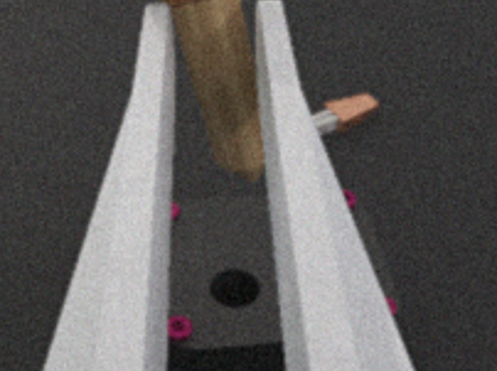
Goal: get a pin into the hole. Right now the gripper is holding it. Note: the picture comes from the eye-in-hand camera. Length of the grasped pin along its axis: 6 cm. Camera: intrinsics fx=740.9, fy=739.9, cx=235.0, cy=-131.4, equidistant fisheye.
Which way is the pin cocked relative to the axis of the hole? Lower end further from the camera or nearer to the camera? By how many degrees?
1° nearer
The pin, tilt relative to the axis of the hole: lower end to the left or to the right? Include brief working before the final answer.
Lower end at [252, 176]
30 mm back along its center line: [220, 60]
If it were straight, that would be at [264, 61]
The difference has a component of 44.1 px to the left
At about 5.42 px/mm, that's 44.1 / 5.42 = 8.1 mm
Its top leans asin(8.1 / 30) = 16° that way, so its lower end points to the right
So: Right
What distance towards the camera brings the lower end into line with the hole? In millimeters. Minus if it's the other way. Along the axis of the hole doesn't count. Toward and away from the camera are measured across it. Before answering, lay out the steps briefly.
Lower end at [252, 176], hole at [234, 288]
Gap along the axis ≈ 43.8 mm
Pushed straight in, it lands at [238, 298]
Its miss has a component of 10.0 px nearer to the camera
Scale that way ≈ 3.11 px/mm
Offset = 10.0 / 3.11 = 3.2 mm
So: -3.2
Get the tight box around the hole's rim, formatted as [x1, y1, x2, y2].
[209, 269, 260, 307]
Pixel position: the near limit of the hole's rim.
[232, 307]
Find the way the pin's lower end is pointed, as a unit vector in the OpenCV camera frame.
[0.21, 0.93, 0.31]
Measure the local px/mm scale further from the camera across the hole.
3.1
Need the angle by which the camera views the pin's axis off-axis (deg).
49
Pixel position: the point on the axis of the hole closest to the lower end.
[247, 165]
